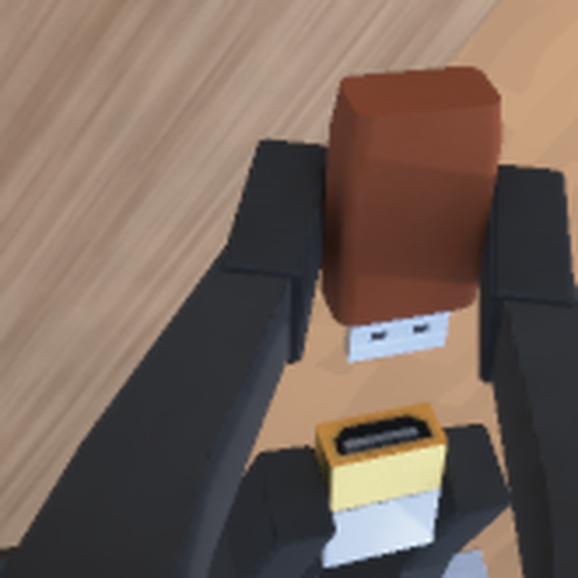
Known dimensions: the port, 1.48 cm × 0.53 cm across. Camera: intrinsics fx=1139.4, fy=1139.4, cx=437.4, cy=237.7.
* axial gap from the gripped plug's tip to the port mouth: 18.4 mm
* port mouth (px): (381, 433)
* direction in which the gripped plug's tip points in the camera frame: [-0.11, 0.79, 0.60]
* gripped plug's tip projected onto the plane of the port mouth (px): (382, 435)
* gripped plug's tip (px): (392, 344)
